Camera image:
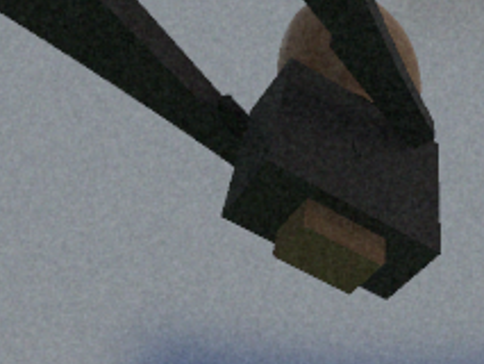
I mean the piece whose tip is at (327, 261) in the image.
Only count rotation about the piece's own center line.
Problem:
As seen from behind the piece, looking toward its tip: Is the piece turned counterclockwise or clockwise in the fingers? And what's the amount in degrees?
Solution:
Clockwise, 21.7°
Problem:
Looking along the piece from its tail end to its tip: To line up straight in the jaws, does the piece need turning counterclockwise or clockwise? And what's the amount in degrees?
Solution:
Counterclockwise, 21.7°
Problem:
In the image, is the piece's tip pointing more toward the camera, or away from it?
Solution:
Toward
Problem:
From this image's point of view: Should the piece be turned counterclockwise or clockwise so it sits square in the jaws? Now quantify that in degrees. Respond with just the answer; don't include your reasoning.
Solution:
Clockwise, 21.7°
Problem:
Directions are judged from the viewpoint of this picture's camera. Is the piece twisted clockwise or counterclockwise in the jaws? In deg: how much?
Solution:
Counterclockwise, 21.7°
